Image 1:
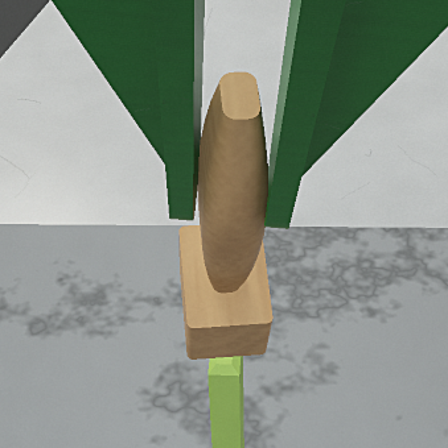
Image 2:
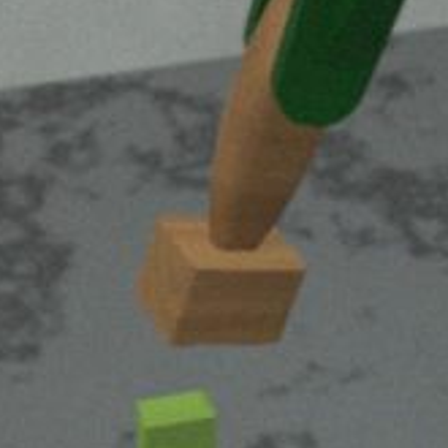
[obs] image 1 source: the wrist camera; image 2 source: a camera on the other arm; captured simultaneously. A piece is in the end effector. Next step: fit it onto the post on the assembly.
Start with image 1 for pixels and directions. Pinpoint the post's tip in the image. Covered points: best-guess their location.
[225, 348]
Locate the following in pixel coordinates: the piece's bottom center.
[222, 308]
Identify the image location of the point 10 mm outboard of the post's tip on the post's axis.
[224, 306]
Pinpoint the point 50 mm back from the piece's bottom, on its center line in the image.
[239, 99]
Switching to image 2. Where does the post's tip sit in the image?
[176, 402]
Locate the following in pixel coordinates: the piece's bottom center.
[206, 318]
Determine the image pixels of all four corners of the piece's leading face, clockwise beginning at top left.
[131, 292], [241, 292], [281, 345], [168, 347]
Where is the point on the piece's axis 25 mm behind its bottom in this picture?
[265, 148]
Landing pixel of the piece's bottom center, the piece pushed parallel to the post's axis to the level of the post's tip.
[205, 396]
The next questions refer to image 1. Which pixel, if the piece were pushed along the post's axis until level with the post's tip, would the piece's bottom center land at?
[224, 366]
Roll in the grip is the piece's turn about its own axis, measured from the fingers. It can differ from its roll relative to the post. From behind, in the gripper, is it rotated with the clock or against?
against
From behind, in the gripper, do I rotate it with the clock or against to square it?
with
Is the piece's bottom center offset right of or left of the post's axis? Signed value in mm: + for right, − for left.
0
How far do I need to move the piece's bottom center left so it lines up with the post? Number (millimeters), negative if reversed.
0
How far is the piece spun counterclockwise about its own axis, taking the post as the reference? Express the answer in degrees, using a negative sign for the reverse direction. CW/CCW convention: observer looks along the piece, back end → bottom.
9.6
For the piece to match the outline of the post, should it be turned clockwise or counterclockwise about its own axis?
clockwise
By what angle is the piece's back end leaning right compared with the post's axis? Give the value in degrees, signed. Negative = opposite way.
3.0
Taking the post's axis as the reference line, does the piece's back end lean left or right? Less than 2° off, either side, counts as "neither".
right
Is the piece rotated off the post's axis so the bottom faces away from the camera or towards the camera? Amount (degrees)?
away, 17.9°
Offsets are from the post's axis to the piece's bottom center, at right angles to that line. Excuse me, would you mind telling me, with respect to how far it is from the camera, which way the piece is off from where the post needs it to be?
Too near the camera
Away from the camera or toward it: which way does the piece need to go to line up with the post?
away
